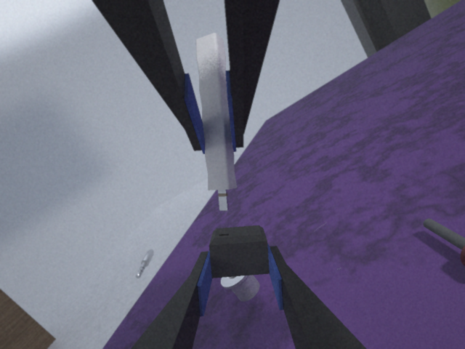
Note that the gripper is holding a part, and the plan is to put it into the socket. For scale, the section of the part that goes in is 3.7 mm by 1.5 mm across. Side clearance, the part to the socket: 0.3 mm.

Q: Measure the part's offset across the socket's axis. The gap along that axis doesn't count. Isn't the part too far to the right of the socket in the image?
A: Yes

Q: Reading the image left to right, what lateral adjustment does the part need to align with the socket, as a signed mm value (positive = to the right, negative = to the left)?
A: -1.1 mm

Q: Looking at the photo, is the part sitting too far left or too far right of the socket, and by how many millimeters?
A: Too far right, 1.1 mm

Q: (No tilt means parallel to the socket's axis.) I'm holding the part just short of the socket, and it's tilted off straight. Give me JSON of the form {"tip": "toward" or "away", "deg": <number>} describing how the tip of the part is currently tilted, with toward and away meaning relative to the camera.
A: {"tip": "toward", "deg": 5}

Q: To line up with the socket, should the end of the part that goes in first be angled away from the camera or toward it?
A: away
